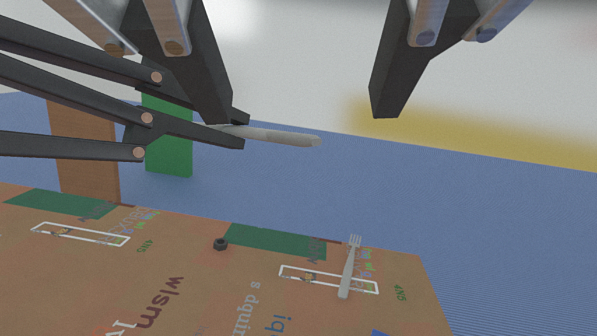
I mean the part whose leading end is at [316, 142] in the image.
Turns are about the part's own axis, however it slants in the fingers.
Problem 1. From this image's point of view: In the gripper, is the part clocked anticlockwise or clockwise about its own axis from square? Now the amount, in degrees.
18° anticlockwise
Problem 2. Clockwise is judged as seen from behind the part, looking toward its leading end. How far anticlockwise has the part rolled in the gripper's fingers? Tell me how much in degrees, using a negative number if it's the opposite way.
-18
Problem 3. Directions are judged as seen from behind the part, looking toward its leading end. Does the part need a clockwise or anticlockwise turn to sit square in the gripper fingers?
Anticlockwise
